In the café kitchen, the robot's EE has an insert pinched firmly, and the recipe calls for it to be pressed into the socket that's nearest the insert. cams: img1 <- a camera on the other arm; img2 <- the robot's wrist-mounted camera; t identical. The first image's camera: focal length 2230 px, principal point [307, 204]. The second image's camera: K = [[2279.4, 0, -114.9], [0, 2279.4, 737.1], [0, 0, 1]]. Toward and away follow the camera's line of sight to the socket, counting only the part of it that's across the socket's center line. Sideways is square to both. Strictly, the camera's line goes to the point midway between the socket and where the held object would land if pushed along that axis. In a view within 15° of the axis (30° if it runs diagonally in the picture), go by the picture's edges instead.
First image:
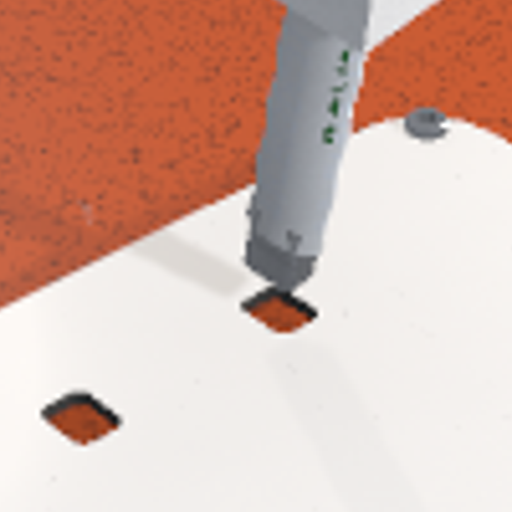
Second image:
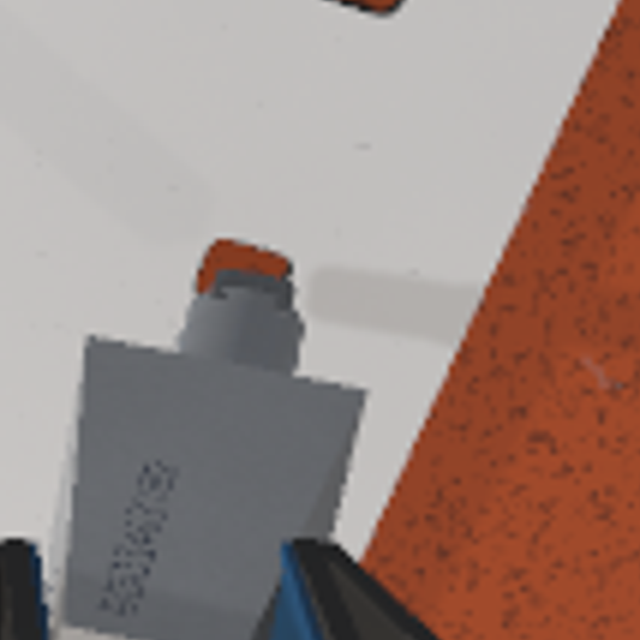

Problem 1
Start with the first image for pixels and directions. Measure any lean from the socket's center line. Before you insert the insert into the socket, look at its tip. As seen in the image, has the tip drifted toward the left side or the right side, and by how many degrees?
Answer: The left side, 8.4 degrees

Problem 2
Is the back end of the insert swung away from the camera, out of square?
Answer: No

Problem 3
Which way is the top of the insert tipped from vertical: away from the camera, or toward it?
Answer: toward

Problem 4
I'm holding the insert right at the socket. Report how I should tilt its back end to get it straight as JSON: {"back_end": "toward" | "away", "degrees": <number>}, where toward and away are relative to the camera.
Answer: {"back_end": "away", "degrees": 10.5}

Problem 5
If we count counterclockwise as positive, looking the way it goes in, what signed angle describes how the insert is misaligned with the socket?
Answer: 9.8°
